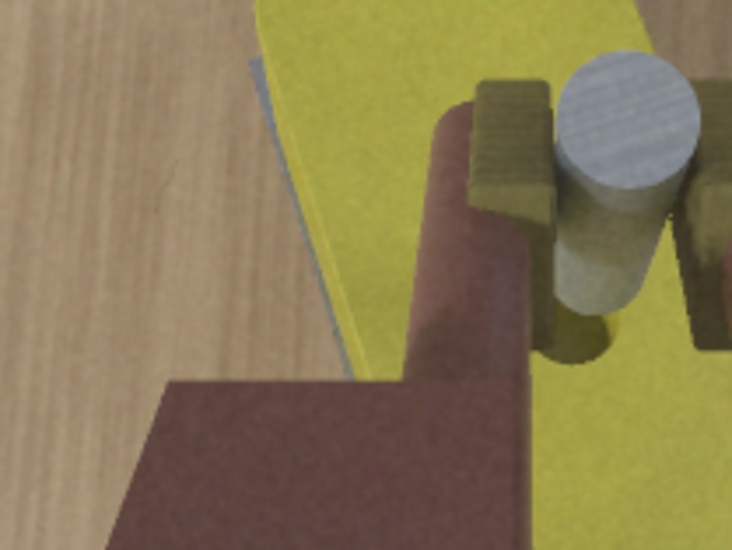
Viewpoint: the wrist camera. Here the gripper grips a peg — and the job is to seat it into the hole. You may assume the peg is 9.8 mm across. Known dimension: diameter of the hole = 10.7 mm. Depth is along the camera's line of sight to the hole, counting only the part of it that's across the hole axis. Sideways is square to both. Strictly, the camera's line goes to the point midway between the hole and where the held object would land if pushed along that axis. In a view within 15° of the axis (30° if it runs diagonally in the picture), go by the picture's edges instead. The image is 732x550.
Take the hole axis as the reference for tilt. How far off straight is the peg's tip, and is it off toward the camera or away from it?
5°, away from the camera
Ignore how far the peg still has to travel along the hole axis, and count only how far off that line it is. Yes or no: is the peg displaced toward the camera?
No
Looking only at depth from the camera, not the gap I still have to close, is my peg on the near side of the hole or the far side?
It's on the far side.
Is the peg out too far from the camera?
Yes
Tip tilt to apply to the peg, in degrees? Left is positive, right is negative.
+2°
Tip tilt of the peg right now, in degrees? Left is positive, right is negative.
-2°
